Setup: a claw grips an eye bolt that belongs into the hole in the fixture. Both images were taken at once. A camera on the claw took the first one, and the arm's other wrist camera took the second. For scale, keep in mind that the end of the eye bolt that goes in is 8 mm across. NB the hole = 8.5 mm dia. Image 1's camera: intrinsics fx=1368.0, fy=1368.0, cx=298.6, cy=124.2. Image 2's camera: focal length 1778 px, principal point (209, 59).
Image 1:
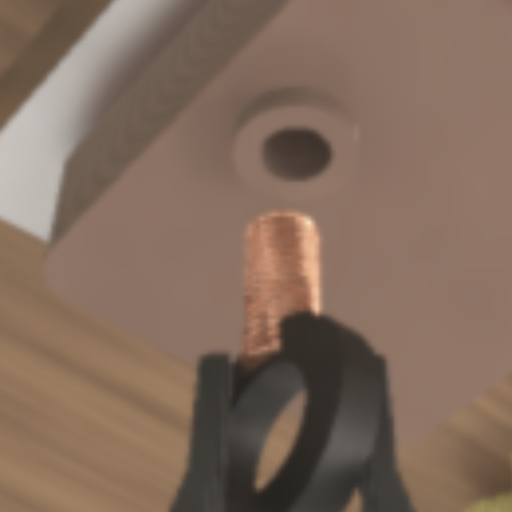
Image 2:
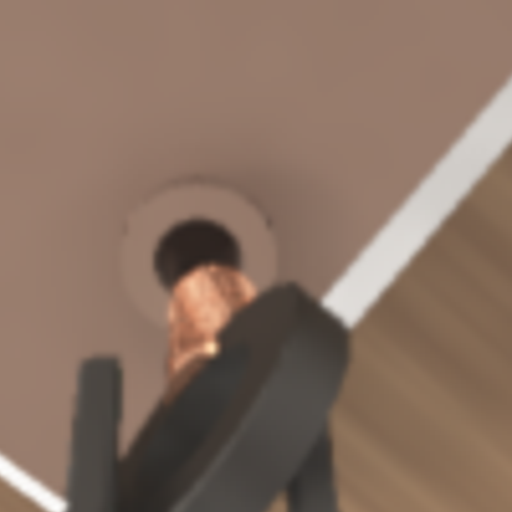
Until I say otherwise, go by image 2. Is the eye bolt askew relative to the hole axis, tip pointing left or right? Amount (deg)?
0°
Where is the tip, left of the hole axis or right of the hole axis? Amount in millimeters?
right, 1.5 mm
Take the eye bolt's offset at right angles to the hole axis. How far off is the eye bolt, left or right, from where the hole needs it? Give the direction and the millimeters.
1.5 mm right
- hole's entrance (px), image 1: (296, 154)
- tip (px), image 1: (282, 235)
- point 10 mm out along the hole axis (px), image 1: (295, 214)
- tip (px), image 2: (215, 308)
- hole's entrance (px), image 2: (198, 261)
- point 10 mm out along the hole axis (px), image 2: (198, 296)
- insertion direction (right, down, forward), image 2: [0.00, -0.20, 0.98]
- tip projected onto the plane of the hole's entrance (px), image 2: (214, 260)
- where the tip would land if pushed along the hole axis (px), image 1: (283, 155)
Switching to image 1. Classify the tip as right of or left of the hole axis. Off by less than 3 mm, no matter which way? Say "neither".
neither
